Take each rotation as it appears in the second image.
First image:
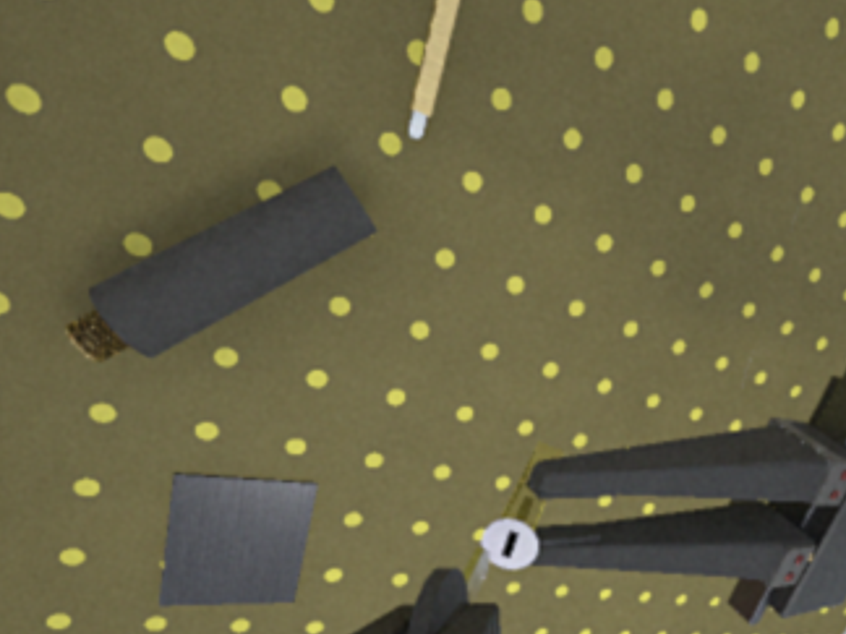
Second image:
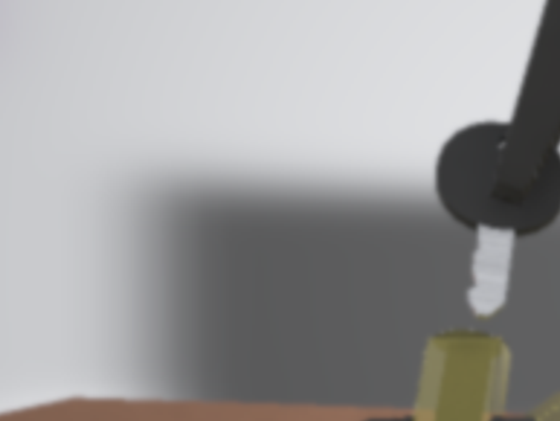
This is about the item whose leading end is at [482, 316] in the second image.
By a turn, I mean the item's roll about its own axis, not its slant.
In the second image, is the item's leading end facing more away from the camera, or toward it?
toward
